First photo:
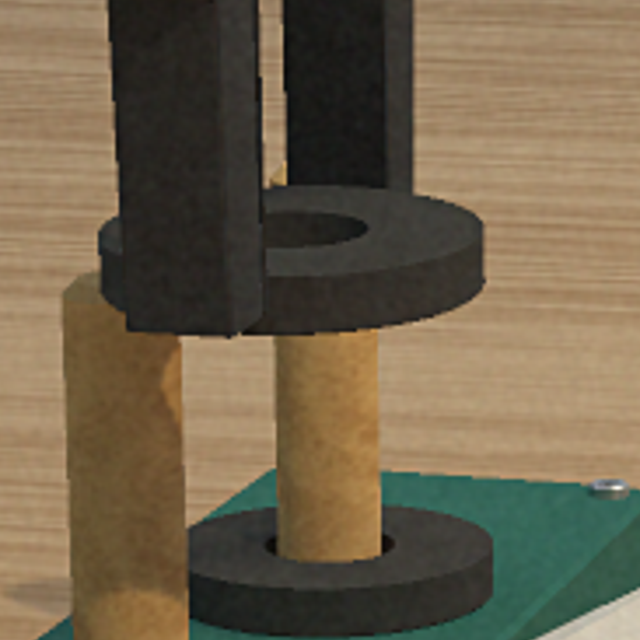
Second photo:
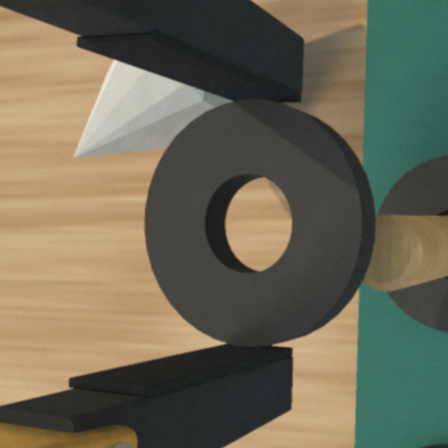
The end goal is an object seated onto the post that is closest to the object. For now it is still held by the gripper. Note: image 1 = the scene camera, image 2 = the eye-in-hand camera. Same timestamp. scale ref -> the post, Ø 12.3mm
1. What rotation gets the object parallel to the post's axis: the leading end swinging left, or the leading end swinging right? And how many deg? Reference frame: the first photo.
0°
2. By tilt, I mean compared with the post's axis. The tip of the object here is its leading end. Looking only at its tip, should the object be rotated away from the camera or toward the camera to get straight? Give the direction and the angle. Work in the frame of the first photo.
Toward the camera, 2°
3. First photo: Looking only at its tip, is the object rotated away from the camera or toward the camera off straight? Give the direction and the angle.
Away from the camera, 2°
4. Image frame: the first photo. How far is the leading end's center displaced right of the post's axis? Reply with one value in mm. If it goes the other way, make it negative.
18
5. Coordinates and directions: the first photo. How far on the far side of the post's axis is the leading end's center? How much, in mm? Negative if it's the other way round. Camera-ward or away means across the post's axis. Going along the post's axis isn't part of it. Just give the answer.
-11
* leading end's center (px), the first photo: (292, 286)
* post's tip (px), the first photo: (119, 278)
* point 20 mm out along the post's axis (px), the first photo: (113, 87)
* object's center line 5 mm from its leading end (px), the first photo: (291, 239)
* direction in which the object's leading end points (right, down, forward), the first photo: [0.01, 0.95, 0.31]
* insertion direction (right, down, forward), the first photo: [0.01, 0.96, 0.28]
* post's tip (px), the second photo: (382, 253)
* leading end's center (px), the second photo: (266, 224)
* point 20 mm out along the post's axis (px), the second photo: (330, 260)
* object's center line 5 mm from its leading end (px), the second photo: (250, 223)
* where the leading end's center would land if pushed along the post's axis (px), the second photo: (269, 224)
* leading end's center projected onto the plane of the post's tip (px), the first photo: (293, 295)
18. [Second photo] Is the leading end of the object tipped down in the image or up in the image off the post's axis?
down
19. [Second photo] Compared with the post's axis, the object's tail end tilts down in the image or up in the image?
up
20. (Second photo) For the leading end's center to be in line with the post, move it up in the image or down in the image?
down
